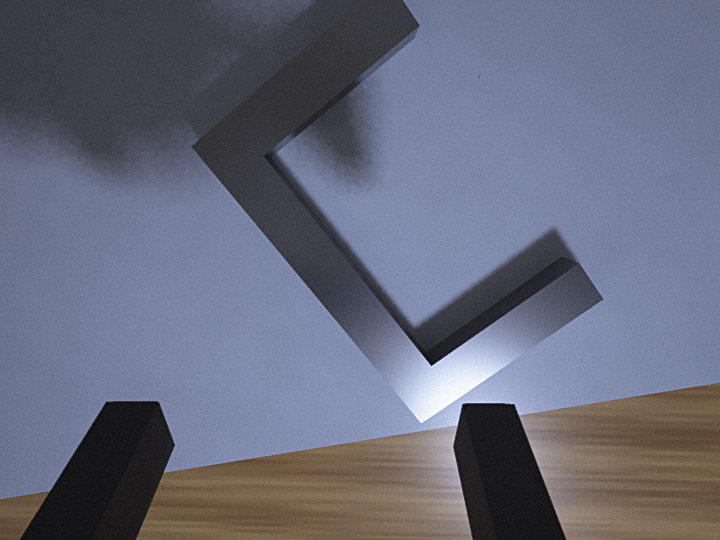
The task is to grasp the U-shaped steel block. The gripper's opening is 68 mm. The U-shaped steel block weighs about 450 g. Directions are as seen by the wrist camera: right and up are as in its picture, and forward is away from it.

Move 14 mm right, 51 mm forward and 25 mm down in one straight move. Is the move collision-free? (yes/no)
yes

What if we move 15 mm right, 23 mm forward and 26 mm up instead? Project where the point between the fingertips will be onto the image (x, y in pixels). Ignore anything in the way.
(371, 301)

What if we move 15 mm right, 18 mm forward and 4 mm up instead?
(373, 382)
